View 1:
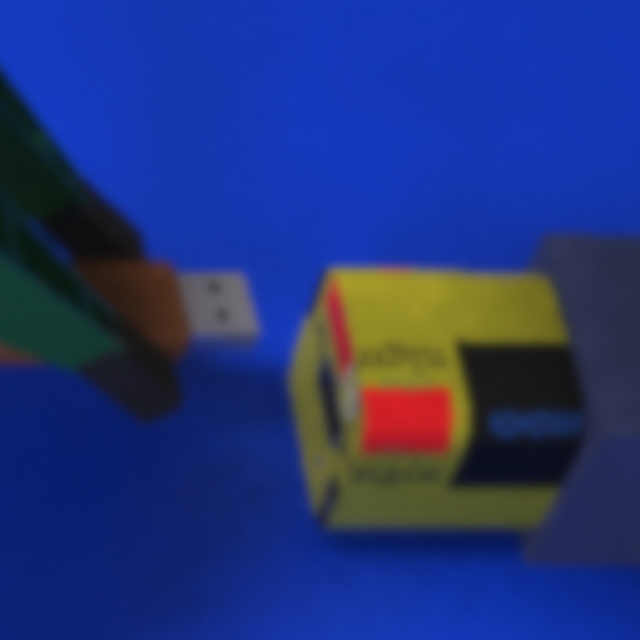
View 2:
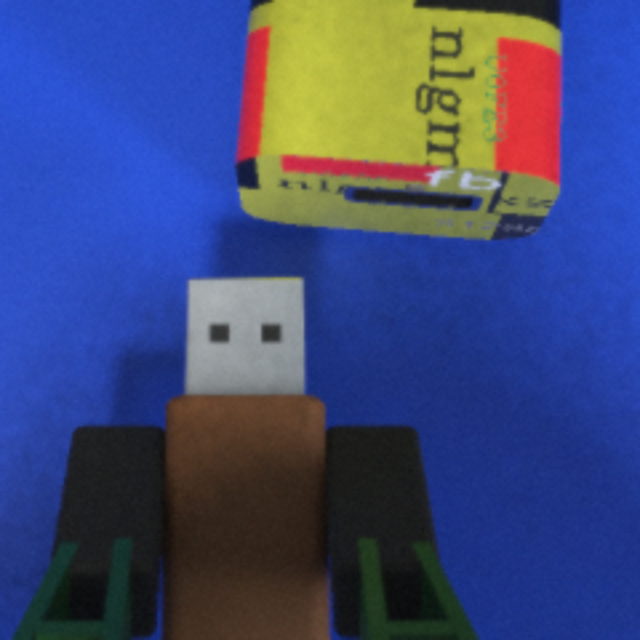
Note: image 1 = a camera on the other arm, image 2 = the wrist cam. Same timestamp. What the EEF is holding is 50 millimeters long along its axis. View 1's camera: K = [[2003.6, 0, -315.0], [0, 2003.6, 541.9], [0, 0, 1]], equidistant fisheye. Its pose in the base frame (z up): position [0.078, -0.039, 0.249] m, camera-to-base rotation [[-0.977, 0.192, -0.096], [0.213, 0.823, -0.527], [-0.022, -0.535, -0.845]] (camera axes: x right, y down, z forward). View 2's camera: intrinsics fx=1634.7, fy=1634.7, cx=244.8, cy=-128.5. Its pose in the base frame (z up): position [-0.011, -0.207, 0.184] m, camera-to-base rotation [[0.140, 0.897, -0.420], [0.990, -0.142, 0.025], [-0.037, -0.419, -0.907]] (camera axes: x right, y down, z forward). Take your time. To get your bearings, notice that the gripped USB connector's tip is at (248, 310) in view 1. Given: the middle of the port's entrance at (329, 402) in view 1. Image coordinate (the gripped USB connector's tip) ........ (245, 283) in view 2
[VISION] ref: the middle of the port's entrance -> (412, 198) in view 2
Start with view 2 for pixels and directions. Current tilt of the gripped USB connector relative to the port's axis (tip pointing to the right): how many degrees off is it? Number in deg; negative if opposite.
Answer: -5
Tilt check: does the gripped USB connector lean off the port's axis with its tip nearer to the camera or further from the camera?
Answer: Further
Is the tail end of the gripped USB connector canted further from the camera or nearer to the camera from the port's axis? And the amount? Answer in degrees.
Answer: 4° nearer
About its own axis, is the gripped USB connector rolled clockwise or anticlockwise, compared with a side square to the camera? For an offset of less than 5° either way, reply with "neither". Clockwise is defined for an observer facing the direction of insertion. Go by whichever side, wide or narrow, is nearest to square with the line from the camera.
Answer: neither
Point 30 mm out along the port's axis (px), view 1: (139, 400)
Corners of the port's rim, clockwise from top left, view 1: (326, 359), (340, 426), (332, 446), (319, 379)
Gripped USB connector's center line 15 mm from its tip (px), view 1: (158, 310)
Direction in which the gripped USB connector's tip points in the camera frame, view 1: [1.00, -0.04, 0.09]
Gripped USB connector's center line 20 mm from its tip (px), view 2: (245, 486)
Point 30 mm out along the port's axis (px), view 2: (399, 498)
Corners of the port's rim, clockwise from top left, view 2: (354, 188), (474, 197), (469, 208), (353, 199)
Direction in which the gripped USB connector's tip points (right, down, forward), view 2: [0.00, -0.87, 0.49]
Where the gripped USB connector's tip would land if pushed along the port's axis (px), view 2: (253, 183)
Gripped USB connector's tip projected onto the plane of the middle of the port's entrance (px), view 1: (312, 311)
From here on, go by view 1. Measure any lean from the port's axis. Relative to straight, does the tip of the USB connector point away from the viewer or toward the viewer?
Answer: away
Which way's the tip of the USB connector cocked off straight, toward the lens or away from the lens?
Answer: Away
